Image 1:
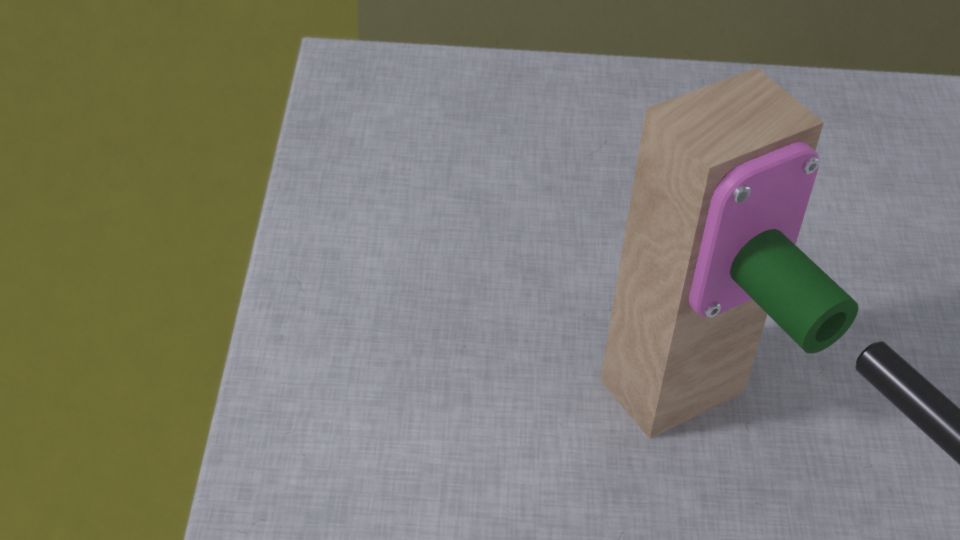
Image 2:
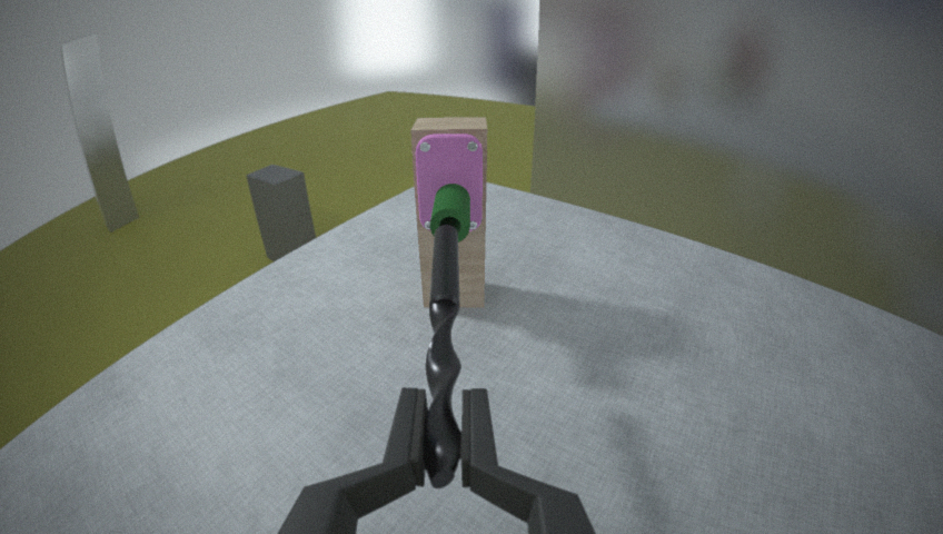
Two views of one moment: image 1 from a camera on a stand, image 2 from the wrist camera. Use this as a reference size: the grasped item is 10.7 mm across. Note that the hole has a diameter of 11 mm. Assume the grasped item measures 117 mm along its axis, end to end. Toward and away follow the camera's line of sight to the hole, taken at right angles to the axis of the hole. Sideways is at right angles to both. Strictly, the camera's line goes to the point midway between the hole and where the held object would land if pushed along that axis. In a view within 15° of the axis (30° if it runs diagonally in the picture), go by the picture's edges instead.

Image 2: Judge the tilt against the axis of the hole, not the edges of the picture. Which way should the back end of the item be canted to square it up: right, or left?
It should be canted left.
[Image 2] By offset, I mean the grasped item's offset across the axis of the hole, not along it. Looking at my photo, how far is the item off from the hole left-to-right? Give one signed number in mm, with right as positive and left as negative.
-1.3 mm
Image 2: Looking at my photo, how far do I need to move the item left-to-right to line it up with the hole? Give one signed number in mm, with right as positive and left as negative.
+1.3 mm
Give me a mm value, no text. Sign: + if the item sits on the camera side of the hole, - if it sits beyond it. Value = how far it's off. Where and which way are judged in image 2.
3.6
